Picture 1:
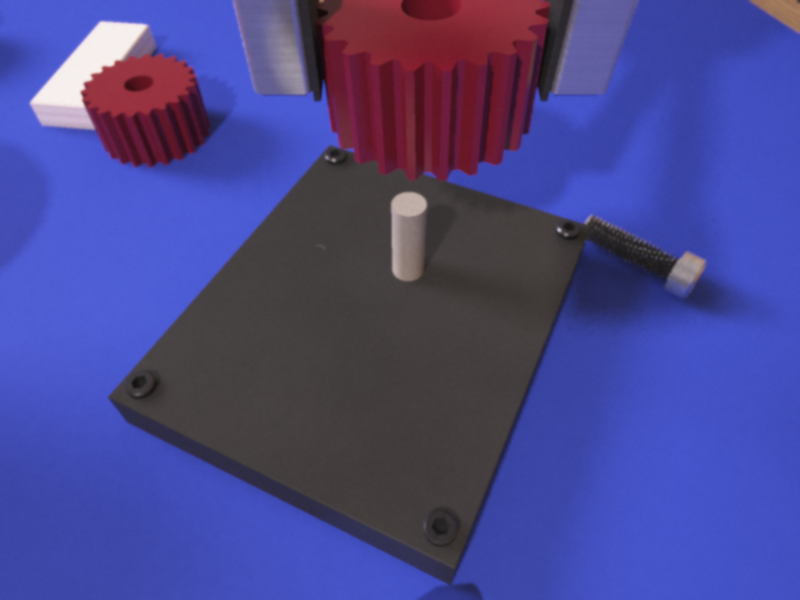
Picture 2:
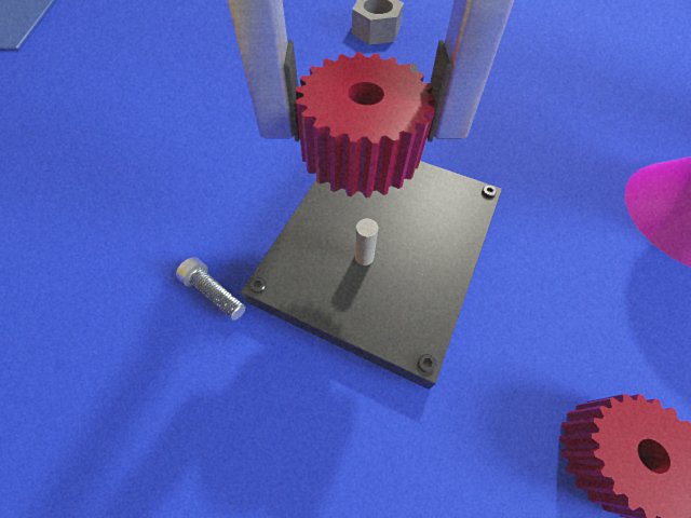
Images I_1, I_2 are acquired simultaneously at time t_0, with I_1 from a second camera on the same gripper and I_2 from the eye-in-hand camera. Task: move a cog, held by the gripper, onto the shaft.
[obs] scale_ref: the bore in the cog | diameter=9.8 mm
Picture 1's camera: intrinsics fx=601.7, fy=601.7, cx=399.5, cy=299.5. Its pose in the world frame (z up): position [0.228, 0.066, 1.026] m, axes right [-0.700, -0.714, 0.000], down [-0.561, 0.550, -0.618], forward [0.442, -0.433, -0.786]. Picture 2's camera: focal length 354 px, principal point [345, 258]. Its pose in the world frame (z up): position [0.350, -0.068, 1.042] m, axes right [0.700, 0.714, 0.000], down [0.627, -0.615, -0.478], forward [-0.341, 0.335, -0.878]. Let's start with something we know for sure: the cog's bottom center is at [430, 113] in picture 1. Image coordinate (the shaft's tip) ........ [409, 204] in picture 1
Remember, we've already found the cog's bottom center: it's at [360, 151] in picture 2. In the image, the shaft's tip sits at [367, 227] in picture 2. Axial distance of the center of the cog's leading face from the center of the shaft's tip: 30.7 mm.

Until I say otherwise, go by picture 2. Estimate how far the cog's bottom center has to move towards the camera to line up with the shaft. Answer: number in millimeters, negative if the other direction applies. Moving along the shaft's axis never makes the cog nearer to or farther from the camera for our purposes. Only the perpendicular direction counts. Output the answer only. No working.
+8.1
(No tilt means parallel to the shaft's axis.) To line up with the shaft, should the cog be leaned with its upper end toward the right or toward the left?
Its upper end should be leaned toward the left.
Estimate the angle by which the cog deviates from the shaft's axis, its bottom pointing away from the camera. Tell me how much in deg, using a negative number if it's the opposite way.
-1
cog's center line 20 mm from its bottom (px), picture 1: [431, 7]
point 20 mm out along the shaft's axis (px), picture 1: [410, 133]
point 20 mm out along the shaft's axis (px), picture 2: [370, 194]
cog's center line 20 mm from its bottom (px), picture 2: [365, 94]
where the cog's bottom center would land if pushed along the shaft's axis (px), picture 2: [357, 209]
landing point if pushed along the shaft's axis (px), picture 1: [424, 229]
